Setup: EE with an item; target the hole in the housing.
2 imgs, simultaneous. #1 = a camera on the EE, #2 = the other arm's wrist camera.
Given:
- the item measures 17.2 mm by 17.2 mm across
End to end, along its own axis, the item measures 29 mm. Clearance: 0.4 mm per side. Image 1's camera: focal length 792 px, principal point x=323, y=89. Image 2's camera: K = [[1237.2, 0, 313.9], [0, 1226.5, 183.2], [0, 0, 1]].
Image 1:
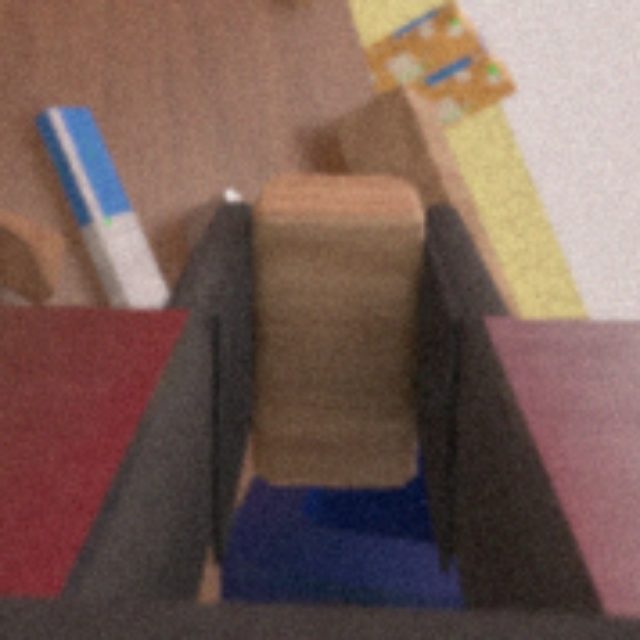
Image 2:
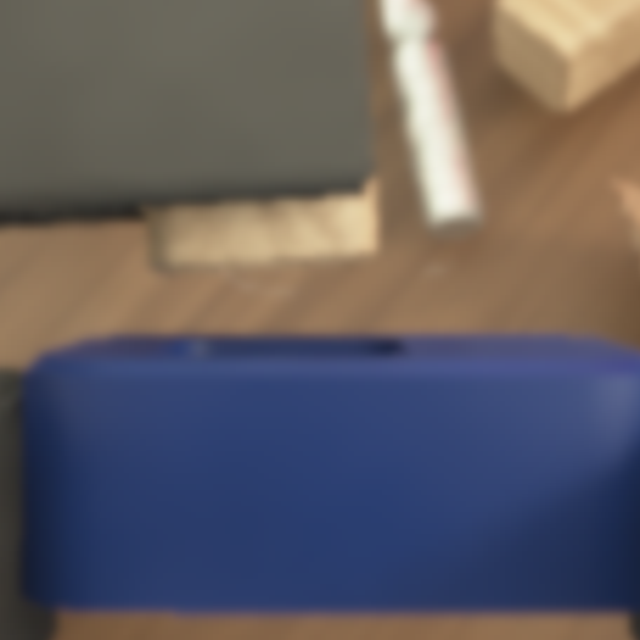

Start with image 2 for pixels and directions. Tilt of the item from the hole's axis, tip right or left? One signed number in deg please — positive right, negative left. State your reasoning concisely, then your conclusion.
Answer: Tip at x=258, y=268
10 mm back along its center line: x=250, y=144
If it were straight, that would be at x=258, y=144
The difference has a component of 7.8 px left
At about 12.49 px/mm, that's 7.8 / 12.49 = 0.6 mm
Its back end leans asin(0.6 / 10) = 3° that way, so its tip points right
Answer: 3
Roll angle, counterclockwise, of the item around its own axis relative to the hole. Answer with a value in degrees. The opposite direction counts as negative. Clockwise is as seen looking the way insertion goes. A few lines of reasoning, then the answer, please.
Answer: Across its tip, its midline runs from x=158, y=274 to x=354, y=262
Matched to the hole, that would run from x=159, y=274 to x=356, y=262
So it's rolled about 10° counterclockwise
Answer: 10
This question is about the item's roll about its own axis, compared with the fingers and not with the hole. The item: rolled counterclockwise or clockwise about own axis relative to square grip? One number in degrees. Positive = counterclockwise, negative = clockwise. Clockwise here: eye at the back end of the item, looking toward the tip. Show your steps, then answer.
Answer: Across its tip, its midline runs from x=158, y=274 to x=354, y=262
Square in the fingers, that would run from x=158, y=274 to x=354, y=262
So it's rolled about 0°
Answer: 0
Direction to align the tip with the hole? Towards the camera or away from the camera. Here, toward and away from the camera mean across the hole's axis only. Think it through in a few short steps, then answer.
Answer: Image 2: tip at x=258, y=268, hole at x=283, y=346
Image 1: tip at x=333, y=442, hole at x=390, y=487
Let g be the gap along the axis, d the offset away from image 2's camera, and s the offset to the right in image 2
s ≈ -2.0 mm
In image 2 it looks 6.2 mm out along the axis: 1.0 g + 0.07 d = 6.2
In image 1 it looks -6.4 mm across the axis (right is positive): -1.0 d + 0.03 s = -6.4
Solving: g = 5.8 mm, d = 6.3 mm
Answer: Towards
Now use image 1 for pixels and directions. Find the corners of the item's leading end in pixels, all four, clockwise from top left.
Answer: x=270, y=403, x=399, y=407, x=410, y=488, x=256, y=484
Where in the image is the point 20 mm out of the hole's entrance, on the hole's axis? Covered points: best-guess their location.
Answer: x=397, y=316
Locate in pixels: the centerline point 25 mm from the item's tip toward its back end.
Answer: x=338, y=226
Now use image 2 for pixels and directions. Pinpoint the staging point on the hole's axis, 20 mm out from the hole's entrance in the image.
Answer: x=284, y=81
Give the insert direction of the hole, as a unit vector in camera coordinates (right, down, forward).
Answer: [0.00, 1.00, -0.06]
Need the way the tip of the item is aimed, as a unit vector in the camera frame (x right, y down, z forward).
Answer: [0.06, 1.00, -0.07]
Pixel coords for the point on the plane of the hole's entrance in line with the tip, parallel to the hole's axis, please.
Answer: x=257, y=340
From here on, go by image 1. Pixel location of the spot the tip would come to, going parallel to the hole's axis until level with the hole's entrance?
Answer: x=332, y=491
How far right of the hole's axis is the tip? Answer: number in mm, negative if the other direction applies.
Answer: -6.5
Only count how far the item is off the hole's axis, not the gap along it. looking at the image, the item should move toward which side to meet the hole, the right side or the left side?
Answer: the right side
